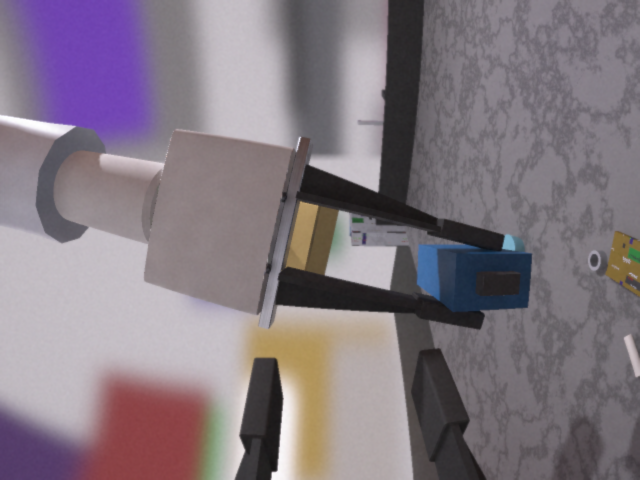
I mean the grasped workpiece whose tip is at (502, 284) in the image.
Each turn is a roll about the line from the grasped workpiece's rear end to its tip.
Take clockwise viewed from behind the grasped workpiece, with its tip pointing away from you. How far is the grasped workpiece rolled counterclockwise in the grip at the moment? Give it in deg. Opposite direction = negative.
-12
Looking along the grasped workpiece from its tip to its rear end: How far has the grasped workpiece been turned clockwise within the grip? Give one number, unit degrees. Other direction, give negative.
-12
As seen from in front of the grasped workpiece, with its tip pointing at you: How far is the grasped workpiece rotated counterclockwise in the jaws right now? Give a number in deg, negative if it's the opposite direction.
12
